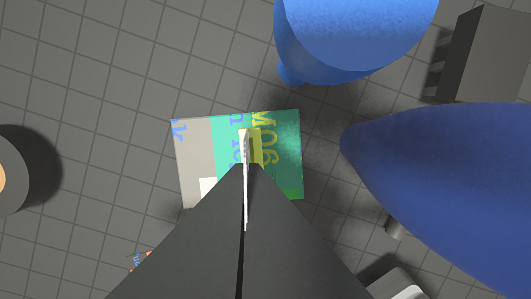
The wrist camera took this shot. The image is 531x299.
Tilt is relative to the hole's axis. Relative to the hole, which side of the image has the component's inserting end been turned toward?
Left
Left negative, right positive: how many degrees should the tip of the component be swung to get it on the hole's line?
3°
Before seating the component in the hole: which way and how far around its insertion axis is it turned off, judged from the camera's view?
clockwise 4°
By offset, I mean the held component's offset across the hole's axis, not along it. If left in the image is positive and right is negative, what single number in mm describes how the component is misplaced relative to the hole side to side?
+2.2 mm
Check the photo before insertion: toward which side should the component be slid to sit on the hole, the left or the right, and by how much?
The right, 2.2 mm
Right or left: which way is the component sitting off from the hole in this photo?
left
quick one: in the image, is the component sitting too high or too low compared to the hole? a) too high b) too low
a
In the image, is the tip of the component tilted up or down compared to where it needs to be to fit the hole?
down
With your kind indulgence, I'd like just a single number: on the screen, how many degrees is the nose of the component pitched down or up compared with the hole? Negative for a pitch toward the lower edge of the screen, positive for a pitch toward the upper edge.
-2°
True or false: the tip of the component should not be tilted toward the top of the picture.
False
